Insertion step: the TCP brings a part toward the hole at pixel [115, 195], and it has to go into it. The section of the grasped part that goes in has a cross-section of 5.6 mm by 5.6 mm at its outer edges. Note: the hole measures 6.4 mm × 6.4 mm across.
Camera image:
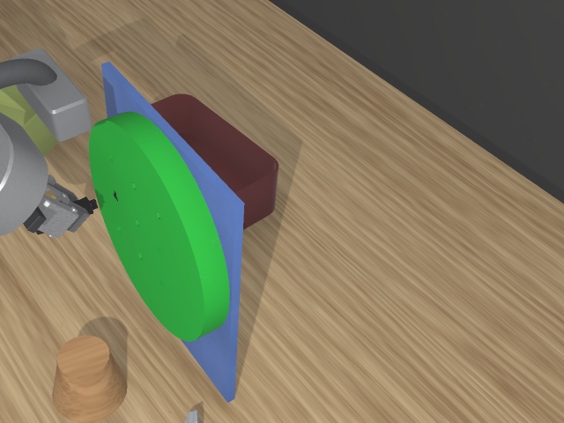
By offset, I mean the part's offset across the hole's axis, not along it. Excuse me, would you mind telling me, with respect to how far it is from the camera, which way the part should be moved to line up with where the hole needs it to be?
Nearer the camera

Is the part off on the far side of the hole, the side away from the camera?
Yes

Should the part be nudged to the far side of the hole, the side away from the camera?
No
